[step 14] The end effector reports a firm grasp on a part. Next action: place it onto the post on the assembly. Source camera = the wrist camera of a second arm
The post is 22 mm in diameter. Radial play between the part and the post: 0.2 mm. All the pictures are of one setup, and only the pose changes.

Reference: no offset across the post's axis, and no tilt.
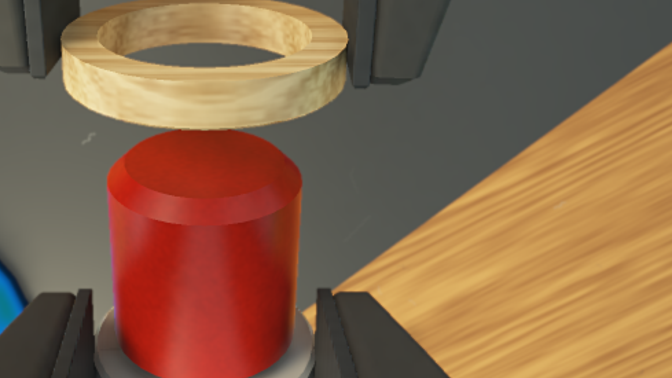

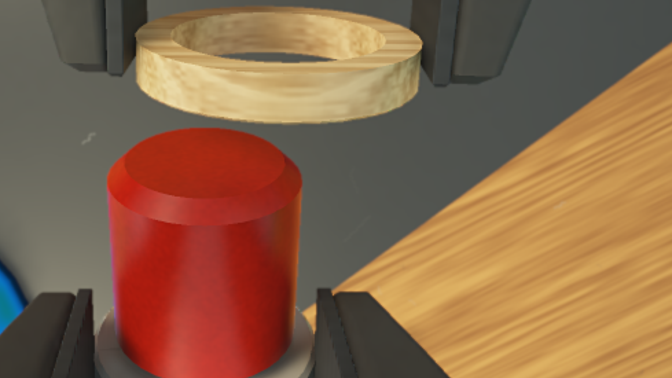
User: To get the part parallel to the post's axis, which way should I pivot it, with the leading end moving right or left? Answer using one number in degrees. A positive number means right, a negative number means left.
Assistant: 0

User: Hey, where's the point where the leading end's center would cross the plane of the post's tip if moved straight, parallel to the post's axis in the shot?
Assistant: [272, 160]

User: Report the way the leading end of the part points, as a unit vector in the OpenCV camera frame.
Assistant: [-0.01, 0.94, 0.34]
